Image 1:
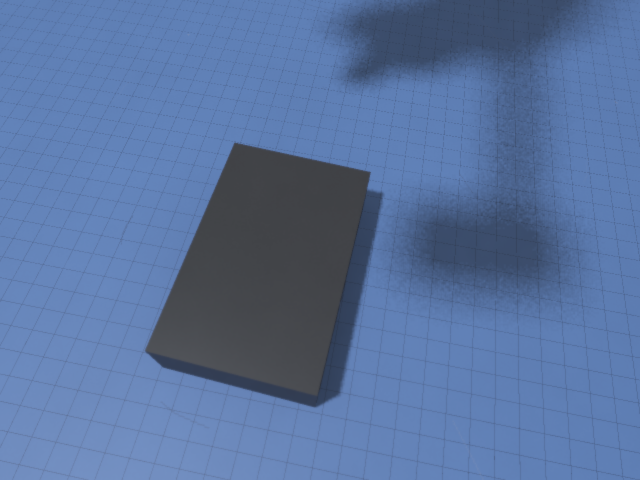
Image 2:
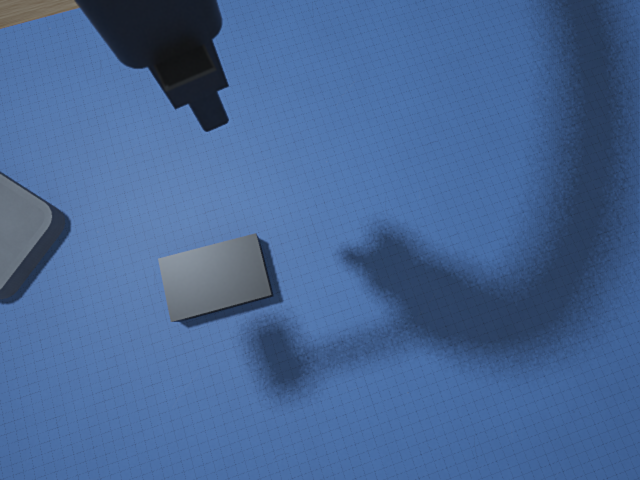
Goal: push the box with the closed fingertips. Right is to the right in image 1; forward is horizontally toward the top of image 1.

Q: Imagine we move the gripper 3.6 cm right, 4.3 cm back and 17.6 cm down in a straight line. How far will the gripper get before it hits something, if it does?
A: About 17.2 cm
